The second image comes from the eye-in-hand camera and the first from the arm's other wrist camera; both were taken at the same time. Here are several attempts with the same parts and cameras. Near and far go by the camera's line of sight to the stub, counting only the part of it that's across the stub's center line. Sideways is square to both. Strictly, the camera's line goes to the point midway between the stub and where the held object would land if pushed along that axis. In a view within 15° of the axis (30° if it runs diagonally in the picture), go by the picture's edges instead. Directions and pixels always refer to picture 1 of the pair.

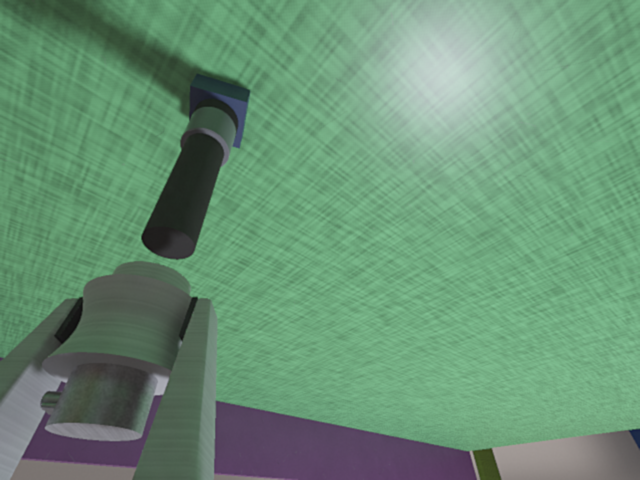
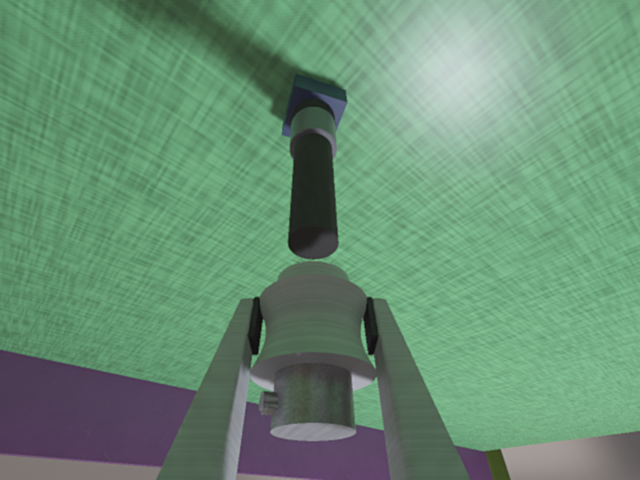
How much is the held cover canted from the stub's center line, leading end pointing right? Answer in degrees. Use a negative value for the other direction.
0
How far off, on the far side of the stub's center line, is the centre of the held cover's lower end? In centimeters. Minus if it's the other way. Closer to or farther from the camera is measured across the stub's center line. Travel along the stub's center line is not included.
0.0
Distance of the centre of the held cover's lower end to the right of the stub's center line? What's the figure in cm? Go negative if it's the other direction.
0.0
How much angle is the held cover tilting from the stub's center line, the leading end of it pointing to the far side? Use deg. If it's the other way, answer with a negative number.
0
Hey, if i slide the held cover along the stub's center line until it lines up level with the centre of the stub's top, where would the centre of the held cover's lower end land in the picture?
[168, 244]
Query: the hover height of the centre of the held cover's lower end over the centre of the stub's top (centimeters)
1.8

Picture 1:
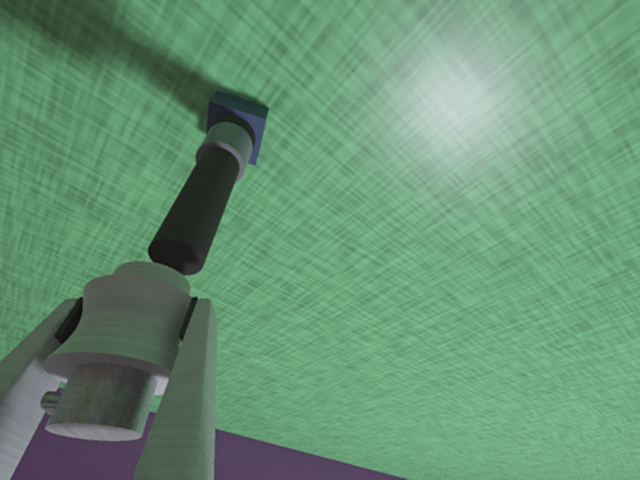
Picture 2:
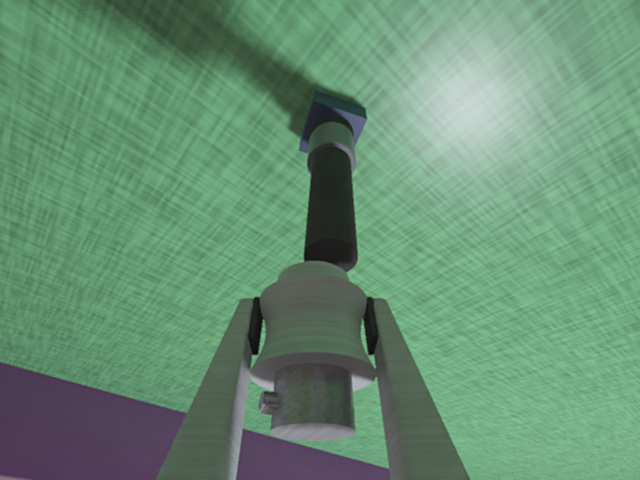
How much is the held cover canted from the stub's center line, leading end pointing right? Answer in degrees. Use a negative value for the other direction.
-5
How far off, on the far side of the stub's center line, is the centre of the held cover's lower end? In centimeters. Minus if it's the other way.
0.6
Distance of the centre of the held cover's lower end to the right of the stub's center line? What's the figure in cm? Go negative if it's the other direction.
-0.3
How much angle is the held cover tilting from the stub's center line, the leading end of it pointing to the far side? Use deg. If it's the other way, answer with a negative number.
-2
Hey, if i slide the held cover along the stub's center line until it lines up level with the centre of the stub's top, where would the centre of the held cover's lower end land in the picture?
[163, 263]
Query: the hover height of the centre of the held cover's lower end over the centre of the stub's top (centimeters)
0.9

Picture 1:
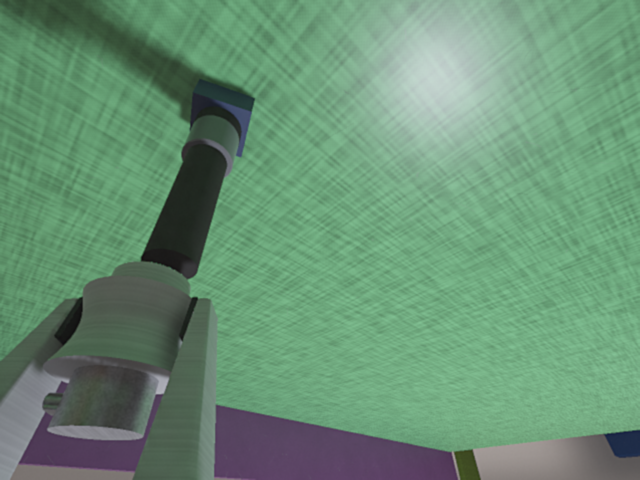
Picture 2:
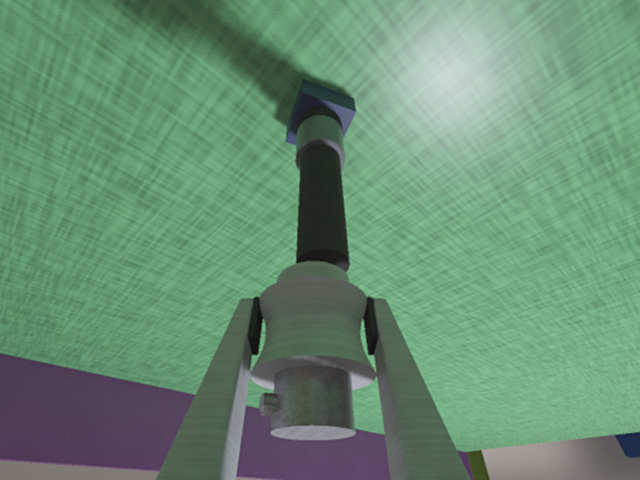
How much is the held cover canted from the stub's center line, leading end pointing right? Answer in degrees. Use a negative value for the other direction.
-1
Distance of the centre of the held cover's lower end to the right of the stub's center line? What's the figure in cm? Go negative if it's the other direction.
-0.3
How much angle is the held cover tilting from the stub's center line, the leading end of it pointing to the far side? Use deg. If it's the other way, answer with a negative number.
-1
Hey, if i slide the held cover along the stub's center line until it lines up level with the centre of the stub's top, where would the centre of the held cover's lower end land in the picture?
[159, 265]
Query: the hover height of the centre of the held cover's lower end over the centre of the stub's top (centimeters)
0.7

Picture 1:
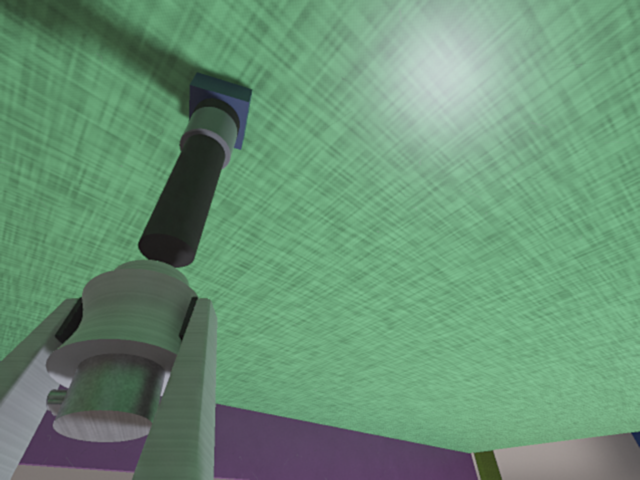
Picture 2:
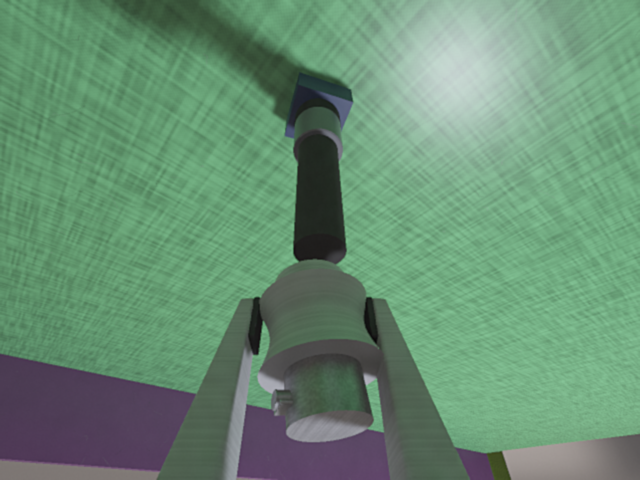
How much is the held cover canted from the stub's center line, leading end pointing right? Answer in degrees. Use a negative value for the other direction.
-3
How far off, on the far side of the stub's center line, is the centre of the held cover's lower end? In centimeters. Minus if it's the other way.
0.5
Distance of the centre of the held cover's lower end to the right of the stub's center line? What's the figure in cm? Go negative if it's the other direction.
-0.1
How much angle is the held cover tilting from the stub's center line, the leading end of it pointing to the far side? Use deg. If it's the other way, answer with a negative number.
8
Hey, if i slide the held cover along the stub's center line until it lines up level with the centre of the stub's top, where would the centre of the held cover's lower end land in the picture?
[161, 258]
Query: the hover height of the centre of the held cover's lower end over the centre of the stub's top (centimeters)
1.1

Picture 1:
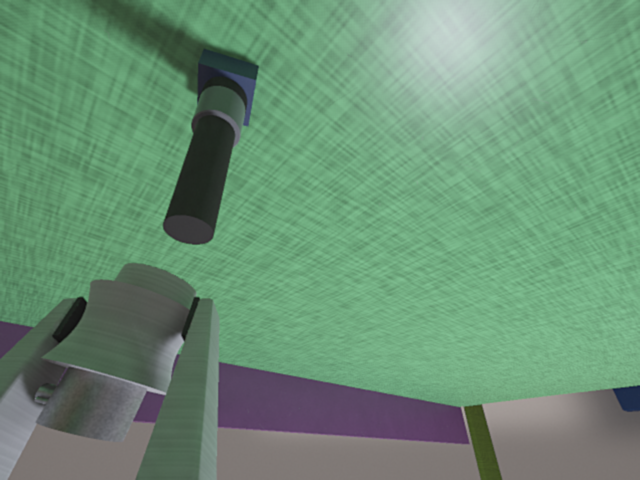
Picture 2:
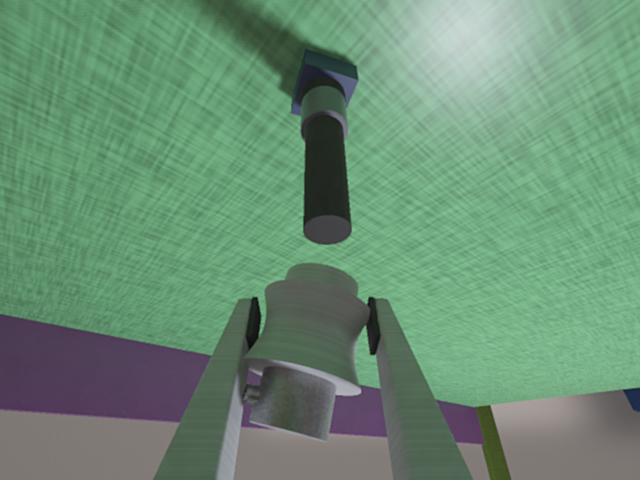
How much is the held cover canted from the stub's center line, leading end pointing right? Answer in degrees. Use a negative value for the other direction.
10
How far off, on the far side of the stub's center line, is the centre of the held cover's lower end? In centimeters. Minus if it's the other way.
-0.3
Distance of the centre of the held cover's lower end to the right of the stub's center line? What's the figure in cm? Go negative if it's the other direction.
-0.4
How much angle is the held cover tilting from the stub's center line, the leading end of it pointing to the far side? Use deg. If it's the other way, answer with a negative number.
-7
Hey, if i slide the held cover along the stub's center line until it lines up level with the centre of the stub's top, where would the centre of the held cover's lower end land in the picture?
[178, 224]
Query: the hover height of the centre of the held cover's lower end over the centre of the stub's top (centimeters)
2.5
